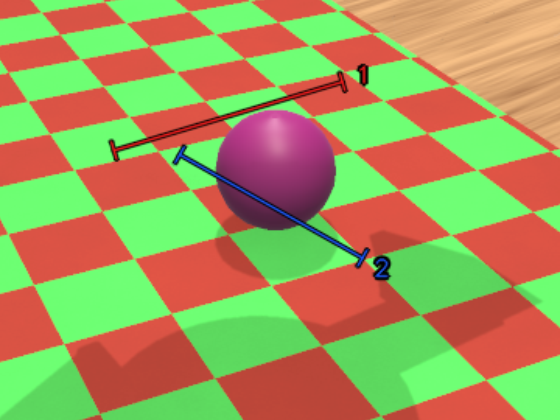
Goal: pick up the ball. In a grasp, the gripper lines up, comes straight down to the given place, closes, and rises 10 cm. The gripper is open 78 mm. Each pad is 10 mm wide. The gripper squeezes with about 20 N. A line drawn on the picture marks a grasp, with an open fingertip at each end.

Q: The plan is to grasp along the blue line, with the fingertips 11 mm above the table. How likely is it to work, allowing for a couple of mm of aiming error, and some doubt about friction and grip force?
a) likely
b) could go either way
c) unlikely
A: a
